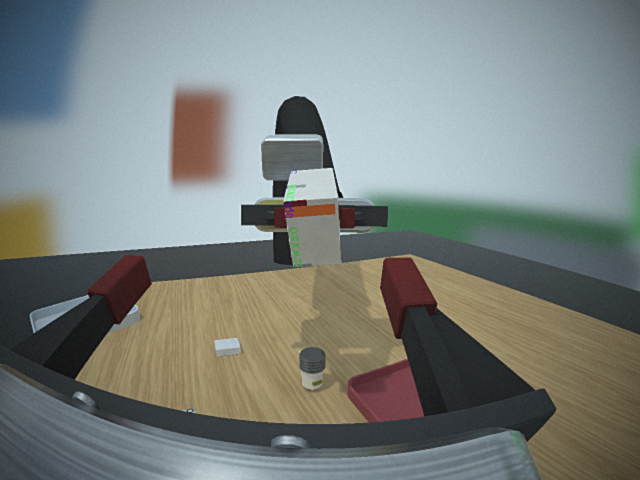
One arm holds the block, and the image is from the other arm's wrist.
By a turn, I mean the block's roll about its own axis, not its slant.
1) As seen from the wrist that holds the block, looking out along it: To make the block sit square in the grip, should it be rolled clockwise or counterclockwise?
counterclockwise
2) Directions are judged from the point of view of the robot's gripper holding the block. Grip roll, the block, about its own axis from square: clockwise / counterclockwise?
clockwise
